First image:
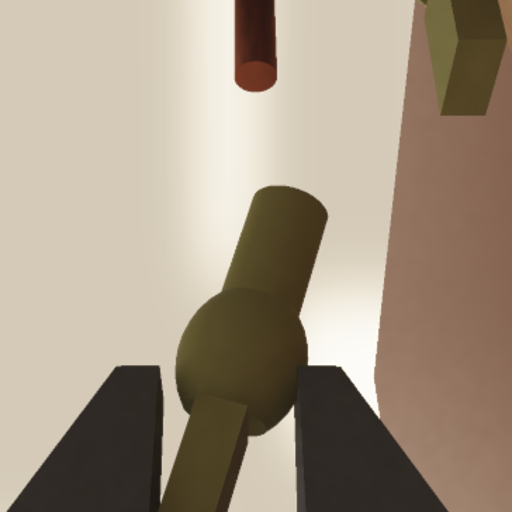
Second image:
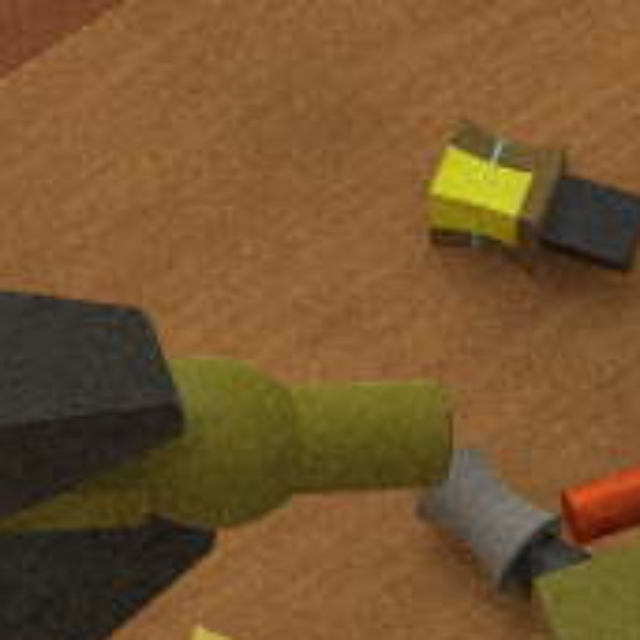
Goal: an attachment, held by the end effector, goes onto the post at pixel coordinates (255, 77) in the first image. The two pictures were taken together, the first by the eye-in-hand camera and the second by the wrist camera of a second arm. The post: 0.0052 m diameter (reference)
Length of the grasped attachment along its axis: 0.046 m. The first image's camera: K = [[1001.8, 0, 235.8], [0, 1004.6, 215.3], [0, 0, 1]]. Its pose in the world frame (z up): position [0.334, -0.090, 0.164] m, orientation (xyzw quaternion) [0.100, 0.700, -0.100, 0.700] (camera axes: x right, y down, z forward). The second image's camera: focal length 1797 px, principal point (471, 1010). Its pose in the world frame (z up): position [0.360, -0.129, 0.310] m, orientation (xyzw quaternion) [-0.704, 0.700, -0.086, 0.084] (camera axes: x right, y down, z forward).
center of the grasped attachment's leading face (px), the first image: (290, 206)
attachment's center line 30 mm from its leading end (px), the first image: (220, 429)
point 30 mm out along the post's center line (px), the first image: (259, 291)
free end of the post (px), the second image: (570, 518)
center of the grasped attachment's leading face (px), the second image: (435, 434)
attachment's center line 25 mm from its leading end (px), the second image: (177, 445)
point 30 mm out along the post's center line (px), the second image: (259, 624)
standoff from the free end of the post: 7.6 mm
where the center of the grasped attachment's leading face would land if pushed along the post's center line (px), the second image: (510, 409)
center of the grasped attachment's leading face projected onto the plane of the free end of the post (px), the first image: (289, 159)
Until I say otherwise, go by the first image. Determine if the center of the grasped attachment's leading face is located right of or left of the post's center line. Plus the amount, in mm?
right, 3.8 mm
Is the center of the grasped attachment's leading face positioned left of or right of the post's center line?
right
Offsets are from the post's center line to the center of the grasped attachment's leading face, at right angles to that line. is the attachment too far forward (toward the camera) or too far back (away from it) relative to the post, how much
too far back, 15.2 mm
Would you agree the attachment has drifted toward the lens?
No
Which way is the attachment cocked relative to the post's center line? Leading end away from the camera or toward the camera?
toward
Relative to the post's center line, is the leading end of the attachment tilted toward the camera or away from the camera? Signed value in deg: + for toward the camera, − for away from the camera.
6
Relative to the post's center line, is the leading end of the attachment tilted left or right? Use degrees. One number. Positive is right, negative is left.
17
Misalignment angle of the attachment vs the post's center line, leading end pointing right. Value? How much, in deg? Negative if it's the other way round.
17
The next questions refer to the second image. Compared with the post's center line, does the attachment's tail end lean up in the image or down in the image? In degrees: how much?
up, 14 degrees
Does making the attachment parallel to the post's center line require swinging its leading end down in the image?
no
